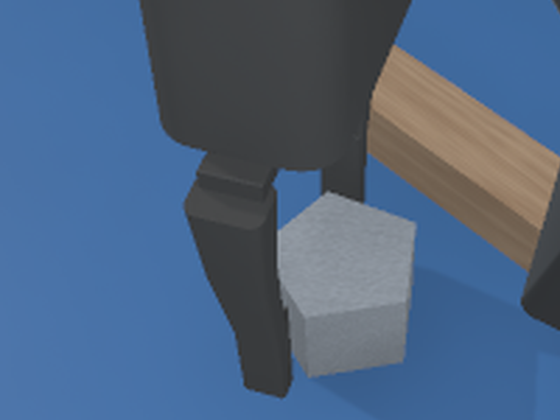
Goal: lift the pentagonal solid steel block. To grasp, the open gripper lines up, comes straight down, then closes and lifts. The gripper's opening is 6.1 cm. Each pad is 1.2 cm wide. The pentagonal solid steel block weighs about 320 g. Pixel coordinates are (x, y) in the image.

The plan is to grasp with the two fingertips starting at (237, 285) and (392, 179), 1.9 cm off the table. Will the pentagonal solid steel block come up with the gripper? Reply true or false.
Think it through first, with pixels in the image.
Way in: clear.
The fingers overlap it by 1.1 cm from their tips.
Width at the pads: 3.1 cm
Once gripped, the pads press on it about 20° from head-on.
Weight: about 320 g
Center of mass: (343, 286), 1.8 cm horizontally from the middle of where it's gripped
The pads can hold that.
Answer: true
